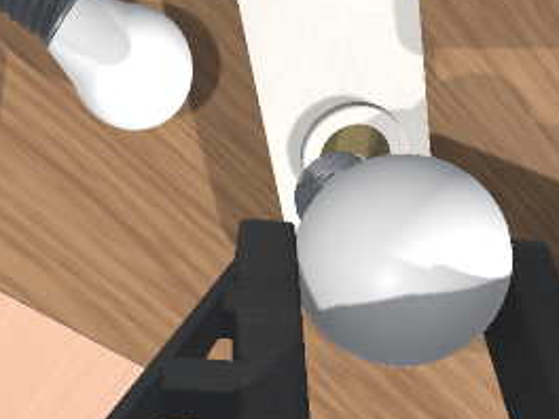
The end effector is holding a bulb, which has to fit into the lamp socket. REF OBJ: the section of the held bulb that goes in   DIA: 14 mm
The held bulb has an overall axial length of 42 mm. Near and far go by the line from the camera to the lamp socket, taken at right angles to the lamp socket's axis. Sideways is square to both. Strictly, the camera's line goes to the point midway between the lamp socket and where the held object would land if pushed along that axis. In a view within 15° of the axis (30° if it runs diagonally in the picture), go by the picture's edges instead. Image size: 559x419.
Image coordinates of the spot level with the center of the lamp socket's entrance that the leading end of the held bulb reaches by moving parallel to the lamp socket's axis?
(309, 118)
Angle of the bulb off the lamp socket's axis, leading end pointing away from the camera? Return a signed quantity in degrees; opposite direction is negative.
+4.8
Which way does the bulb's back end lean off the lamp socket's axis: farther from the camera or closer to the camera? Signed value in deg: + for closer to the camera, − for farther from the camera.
+4.8
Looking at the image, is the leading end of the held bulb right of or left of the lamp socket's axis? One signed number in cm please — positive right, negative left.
-0.55
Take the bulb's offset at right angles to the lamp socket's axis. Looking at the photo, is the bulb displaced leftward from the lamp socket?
Yes
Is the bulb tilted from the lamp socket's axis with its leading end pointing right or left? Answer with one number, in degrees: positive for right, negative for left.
-8.4
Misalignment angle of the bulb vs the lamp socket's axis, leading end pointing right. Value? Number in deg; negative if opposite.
-8.4
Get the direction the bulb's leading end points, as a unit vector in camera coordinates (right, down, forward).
[-0.11, -0.41, 0.90]
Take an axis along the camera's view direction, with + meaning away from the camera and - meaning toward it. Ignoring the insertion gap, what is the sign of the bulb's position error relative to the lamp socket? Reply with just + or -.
-
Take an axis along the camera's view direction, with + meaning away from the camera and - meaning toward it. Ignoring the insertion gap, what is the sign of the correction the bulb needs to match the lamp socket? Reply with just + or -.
+
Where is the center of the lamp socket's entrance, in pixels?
(355, 158)
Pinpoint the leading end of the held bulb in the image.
(335, 193)
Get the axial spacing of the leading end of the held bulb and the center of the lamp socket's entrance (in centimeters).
3.81 cm
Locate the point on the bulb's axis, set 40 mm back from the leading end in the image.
(432, 297)
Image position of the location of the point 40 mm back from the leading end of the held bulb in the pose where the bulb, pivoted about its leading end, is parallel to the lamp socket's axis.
(390, 344)
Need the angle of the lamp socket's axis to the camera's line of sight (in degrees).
23.2°
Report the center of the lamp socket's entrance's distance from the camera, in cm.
14.8 cm
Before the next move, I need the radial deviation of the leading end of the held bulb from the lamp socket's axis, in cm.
1.34 cm
